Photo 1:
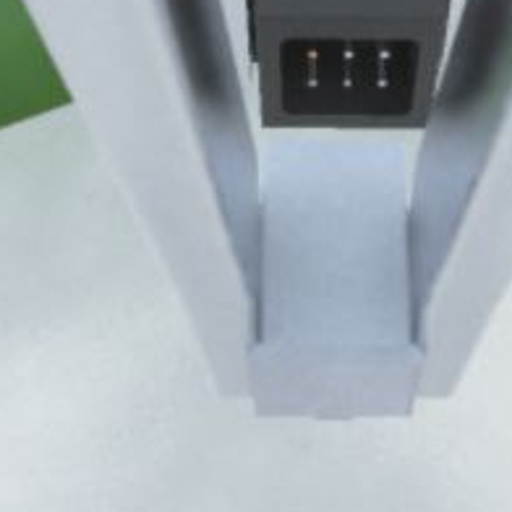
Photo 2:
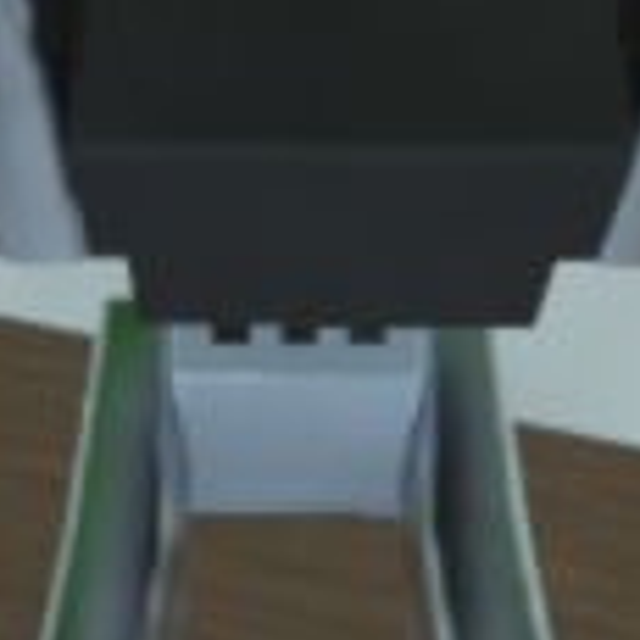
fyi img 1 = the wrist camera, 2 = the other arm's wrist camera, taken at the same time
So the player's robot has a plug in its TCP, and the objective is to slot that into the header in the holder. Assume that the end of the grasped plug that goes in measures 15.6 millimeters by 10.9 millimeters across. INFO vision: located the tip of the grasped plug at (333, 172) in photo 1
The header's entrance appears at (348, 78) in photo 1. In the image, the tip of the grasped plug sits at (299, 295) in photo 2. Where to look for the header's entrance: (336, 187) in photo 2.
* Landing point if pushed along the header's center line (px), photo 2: (301, 195)
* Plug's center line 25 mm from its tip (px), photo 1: (334, 365)
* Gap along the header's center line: 14.3 mm
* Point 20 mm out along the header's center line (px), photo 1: (350, 216)
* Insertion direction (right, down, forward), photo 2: [-0.01, -0.24, -0.97]
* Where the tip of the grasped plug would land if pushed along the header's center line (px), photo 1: (332, 75)
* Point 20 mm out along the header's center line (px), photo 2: (327, 322)
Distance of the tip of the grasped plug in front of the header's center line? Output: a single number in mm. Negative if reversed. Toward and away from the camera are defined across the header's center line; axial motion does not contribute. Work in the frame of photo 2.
+0.6
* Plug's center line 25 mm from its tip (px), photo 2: (295, 426)
